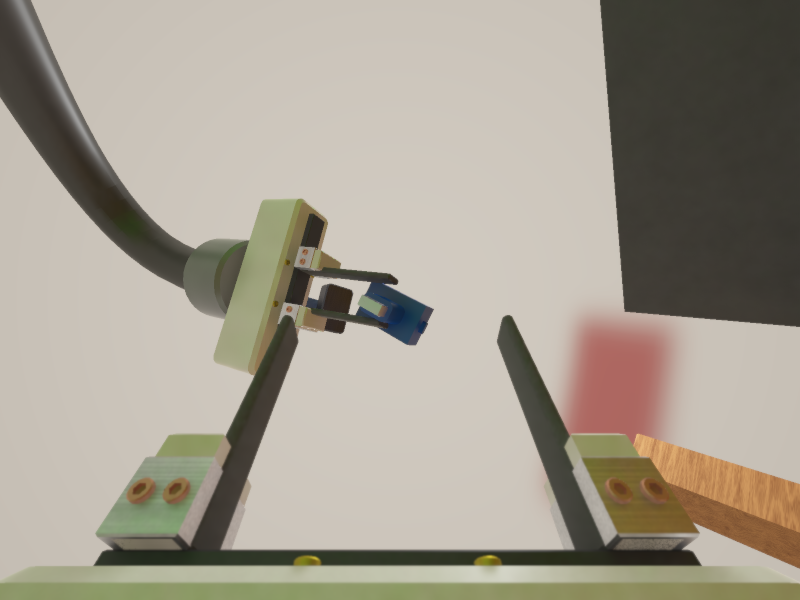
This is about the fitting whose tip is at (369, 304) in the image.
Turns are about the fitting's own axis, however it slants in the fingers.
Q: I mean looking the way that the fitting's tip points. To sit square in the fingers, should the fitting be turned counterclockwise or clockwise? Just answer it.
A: clockwise
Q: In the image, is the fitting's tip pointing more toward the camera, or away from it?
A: toward
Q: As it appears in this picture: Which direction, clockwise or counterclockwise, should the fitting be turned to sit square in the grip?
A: counterclockwise
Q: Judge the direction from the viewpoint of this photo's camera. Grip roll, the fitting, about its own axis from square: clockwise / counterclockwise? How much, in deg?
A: clockwise, 17.7°
